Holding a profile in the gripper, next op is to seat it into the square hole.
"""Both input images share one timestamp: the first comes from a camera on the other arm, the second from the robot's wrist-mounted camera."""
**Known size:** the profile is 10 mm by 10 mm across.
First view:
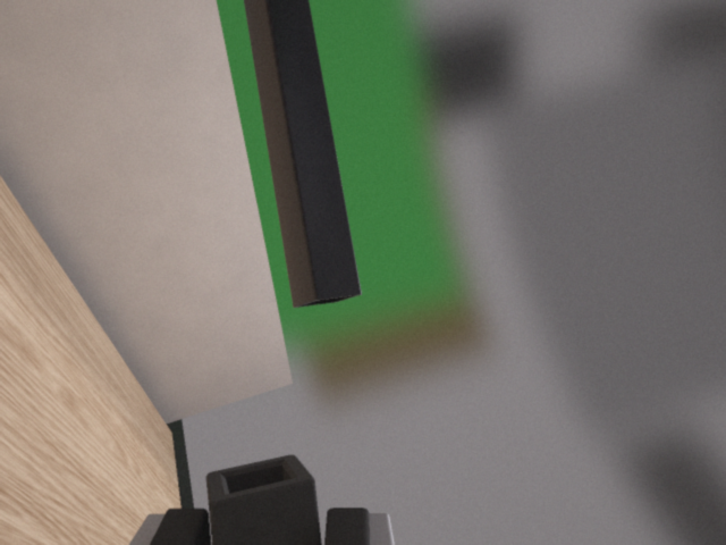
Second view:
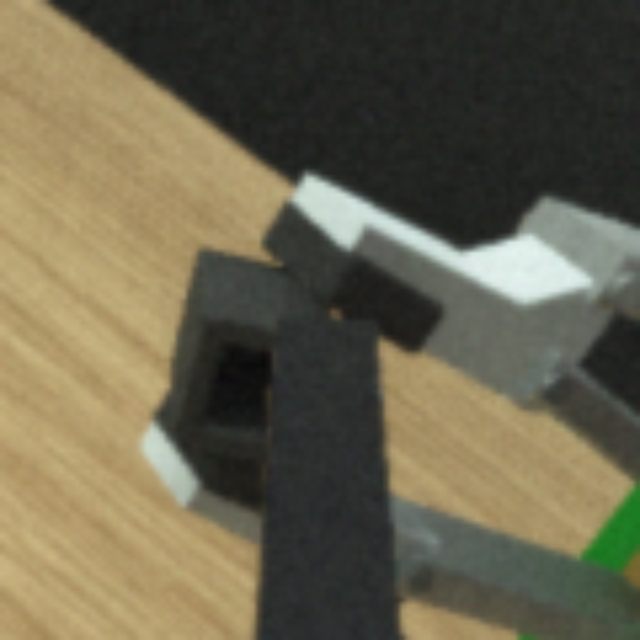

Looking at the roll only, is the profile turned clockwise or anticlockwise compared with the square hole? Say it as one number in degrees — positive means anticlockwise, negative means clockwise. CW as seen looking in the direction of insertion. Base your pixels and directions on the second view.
14.1
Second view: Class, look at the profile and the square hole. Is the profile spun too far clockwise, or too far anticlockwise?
anticlockwise
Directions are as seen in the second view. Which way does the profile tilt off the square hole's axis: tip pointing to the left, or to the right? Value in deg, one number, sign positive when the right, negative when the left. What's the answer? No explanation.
5.5
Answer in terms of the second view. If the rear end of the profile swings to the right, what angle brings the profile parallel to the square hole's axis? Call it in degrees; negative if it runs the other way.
5.5
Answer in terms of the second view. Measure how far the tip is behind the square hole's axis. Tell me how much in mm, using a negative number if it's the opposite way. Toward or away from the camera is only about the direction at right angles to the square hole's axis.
-13.8
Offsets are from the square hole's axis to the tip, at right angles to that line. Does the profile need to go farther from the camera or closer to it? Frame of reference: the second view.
Farther from the camera, by 13.8 mm.
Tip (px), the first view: (327, 301)
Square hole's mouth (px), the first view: (257, 475)
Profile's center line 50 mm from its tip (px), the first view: (285, 55)
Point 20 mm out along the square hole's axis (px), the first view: (245, 361)
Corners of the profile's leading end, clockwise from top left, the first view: (291, 308), (316, 300), (363, 294), (336, 302)
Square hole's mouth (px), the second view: (256, 394)
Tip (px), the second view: (324, 367)
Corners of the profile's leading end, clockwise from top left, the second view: (275, 317), (378, 319), (372, 414), (273, 413)
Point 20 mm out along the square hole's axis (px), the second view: (267, 467)
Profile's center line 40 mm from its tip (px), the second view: (325, 570)
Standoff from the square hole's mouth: 29.0 mm
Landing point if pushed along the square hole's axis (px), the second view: (300, 270)
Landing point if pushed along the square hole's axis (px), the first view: (344, 457)
